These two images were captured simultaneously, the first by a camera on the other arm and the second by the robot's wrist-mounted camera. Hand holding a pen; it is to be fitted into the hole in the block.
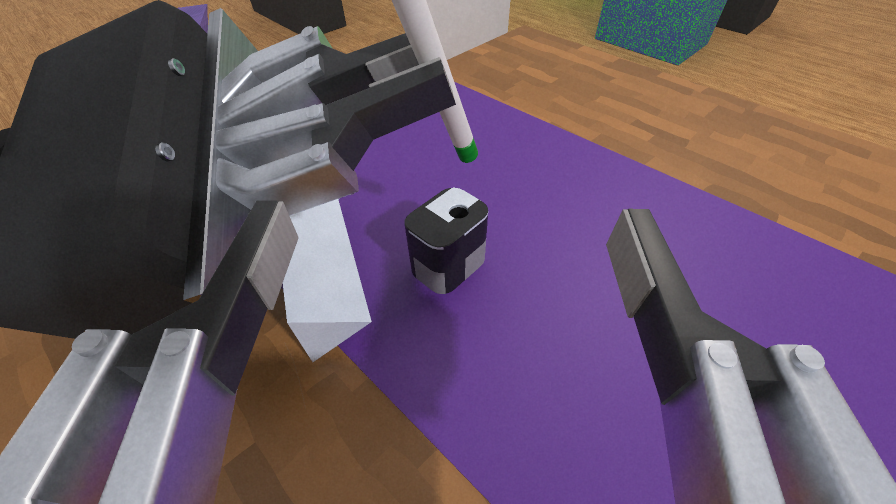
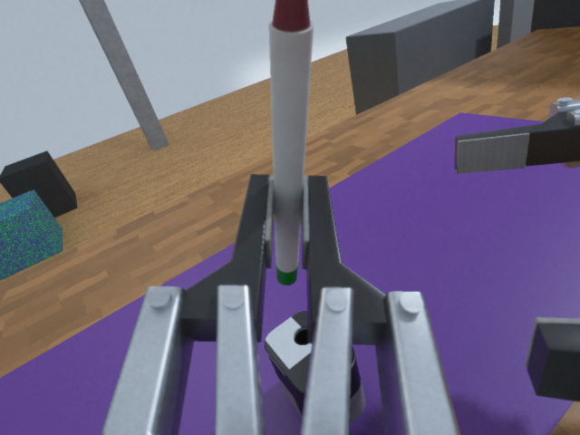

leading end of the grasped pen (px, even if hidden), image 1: (468, 155)
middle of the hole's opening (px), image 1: (458, 211)
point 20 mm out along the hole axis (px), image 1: (458, 177)
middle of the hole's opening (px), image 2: (303, 335)
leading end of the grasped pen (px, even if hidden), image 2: (286, 277)
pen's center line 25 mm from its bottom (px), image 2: (287, 240)
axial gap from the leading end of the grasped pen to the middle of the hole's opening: 30.4 mm
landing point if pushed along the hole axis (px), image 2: (303, 327)
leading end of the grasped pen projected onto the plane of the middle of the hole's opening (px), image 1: (467, 209)
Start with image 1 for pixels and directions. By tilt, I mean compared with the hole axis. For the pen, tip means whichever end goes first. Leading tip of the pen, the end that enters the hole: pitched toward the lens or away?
Away
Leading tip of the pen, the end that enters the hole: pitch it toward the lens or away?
Toward the lens
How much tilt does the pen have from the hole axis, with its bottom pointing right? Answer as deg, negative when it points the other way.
14
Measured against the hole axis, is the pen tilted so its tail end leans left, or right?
left
